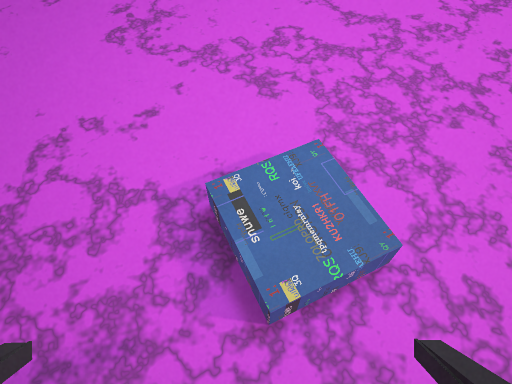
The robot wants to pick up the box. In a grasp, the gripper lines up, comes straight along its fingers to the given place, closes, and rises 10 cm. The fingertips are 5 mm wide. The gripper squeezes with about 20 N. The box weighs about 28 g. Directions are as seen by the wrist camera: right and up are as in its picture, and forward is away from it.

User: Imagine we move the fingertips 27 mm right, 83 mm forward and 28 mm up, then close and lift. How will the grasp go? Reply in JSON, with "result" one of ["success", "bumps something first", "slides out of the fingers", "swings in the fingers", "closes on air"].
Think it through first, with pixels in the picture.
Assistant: Open fingertips: (185, 225) and (394, 223)
Their height above the table: 13 mm
Way in: clear.
The fingers overlap it by 13 mm from their tips.
Width at the pads: 81 mm
Once gripped, the pads press on it about 25° from head-on.
Weight: about 28 g
Center of mass: (296, 222)
The pads can hold that.
Answer: {"result": "success"}

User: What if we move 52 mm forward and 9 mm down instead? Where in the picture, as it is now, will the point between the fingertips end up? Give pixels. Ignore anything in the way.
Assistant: (234, 316)

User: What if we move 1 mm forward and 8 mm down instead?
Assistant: (223, 375)

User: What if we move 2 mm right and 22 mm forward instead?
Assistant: (235, 320)

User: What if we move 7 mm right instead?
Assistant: (247, 348)

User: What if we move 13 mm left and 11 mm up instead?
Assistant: (176, 309)
